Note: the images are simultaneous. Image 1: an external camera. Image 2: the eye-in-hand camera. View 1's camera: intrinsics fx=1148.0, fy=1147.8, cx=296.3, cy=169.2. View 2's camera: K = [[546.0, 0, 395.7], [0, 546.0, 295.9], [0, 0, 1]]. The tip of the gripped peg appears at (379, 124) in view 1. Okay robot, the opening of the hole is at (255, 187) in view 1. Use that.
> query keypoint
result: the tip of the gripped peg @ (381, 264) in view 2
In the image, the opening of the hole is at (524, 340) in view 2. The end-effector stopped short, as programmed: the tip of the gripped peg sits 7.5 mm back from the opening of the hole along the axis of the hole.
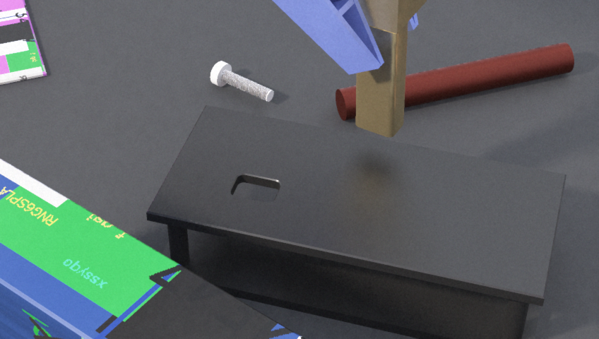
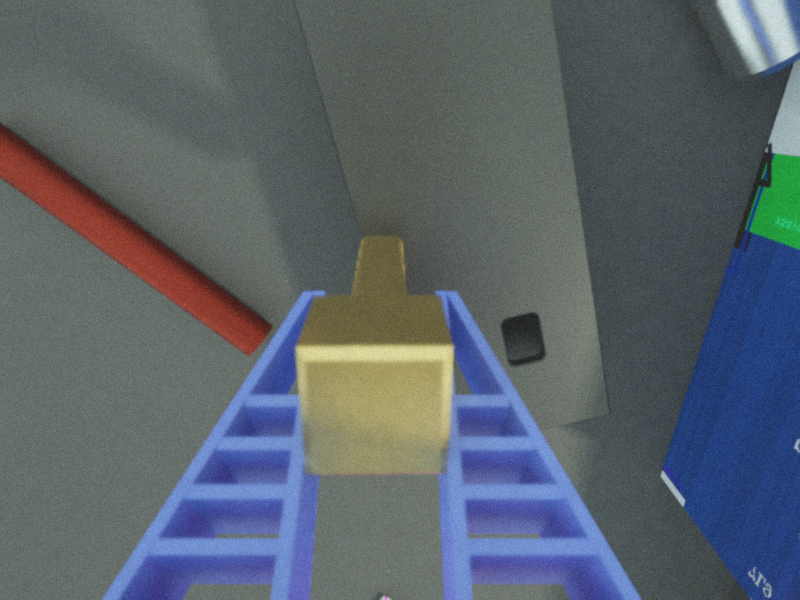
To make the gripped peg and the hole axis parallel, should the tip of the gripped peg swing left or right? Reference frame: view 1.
Left
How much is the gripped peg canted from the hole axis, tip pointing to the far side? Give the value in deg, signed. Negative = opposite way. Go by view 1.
-1
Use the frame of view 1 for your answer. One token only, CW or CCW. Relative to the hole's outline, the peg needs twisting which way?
CCW
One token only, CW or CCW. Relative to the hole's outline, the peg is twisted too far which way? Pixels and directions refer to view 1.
CW
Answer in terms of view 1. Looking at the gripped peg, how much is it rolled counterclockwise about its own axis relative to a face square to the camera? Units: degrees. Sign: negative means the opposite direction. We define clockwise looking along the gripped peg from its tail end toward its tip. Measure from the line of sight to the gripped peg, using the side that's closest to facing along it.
-27
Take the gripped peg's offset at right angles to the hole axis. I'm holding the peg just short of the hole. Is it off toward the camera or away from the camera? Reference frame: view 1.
It's off away from the camera.
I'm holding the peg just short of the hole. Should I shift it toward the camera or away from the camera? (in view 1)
I should shift it toward the camera.
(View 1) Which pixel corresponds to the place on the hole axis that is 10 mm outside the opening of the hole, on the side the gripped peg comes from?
(254, 158)
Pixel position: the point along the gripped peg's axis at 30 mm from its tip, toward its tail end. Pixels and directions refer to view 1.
(382, 28)
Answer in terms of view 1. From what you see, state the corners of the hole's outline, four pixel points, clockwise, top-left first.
(239, 172), (281, 181), (272, 202), (228, 193)
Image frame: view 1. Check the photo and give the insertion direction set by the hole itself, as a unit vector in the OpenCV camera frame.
[0.00, 0.73, 0.68]
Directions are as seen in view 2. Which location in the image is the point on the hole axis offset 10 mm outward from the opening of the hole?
(535, 361)
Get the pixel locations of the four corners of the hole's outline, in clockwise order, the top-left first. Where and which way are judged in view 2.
(500, 320), (538, 311), (547, 359), (510, 367)
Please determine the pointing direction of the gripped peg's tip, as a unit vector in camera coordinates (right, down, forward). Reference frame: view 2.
[-0.01, -0.37, 0.93]
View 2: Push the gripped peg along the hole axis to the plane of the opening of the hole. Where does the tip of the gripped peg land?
(382, 253)
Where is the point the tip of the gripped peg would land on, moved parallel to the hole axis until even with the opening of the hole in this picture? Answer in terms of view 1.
(378, 145)
